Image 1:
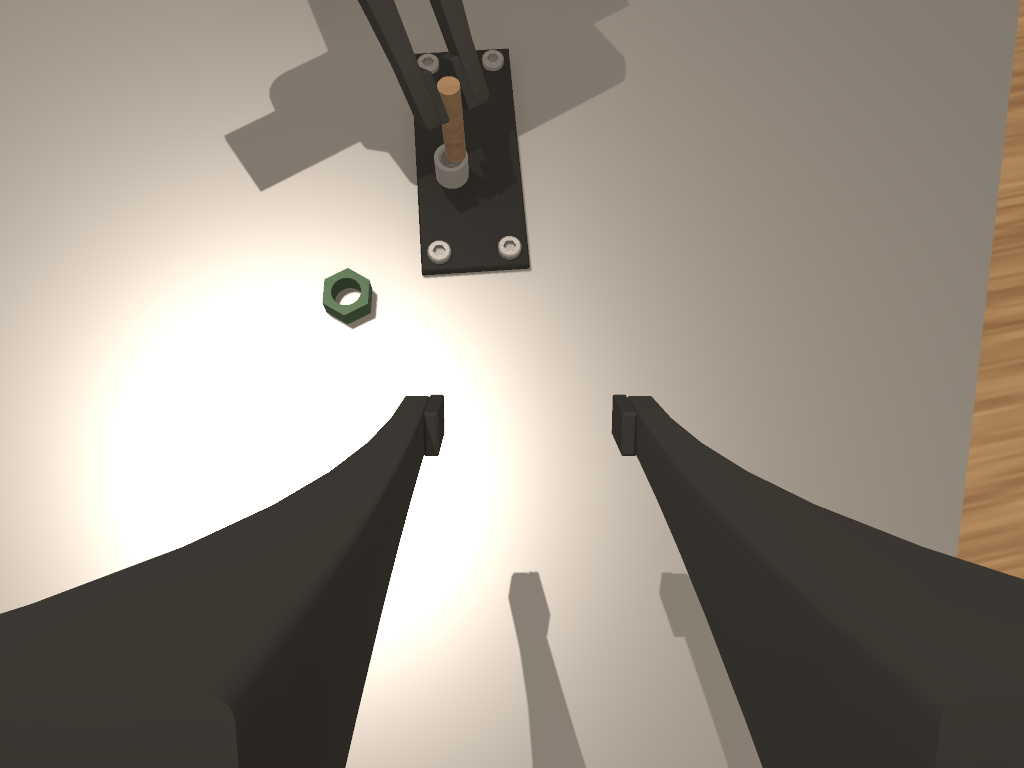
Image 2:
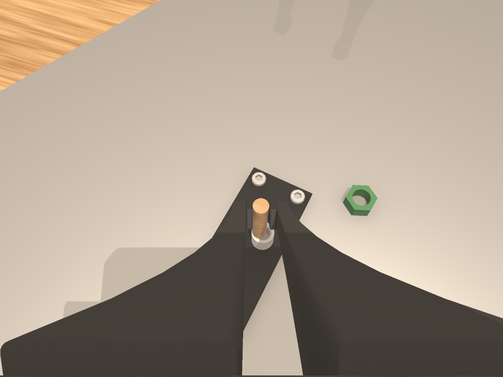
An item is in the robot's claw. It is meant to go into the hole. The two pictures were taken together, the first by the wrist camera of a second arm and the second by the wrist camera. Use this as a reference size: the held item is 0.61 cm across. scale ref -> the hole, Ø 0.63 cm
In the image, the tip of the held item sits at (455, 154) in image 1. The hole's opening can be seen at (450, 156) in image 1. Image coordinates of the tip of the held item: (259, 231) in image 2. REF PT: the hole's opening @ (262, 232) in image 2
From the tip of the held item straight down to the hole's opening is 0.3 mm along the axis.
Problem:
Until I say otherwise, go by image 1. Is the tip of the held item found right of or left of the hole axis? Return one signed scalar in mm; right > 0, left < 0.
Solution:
1.5
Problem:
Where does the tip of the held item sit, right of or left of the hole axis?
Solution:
Right
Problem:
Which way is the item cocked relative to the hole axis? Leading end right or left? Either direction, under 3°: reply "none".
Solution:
none
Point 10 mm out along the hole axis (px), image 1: (449, 136)
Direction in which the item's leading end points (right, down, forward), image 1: [0.01, 0.36, 0.93]
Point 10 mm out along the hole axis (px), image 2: (263, 223)
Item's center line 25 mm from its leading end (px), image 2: (260, 210)
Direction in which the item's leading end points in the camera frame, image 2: [0.00, 0.40, 0.91]
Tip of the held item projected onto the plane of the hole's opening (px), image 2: (259, 231)
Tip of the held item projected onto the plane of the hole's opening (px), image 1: (455, 154)
